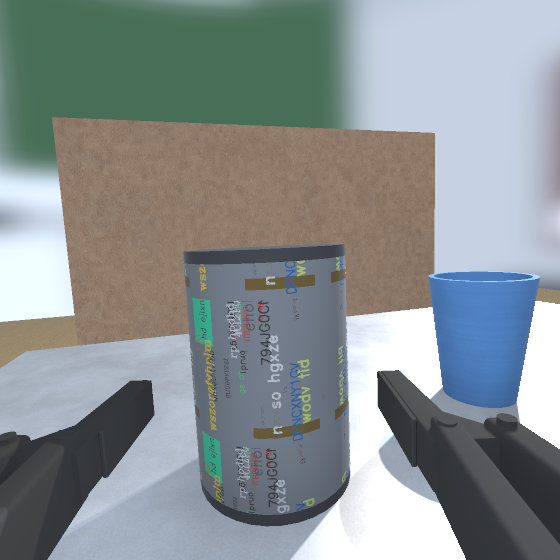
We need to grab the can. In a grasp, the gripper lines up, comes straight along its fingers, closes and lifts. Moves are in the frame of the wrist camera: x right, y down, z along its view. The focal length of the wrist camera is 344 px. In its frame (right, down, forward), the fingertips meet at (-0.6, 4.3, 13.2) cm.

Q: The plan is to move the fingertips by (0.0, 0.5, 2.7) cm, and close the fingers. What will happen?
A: It's held firmly, and lifts cleanly.

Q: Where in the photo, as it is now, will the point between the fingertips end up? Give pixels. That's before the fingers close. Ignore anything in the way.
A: (268, 385)

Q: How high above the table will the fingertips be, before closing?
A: 4.7 cm

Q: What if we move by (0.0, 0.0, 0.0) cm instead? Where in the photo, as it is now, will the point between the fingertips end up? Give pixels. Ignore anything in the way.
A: (264, 393)

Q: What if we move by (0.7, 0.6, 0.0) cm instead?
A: (282, 409)
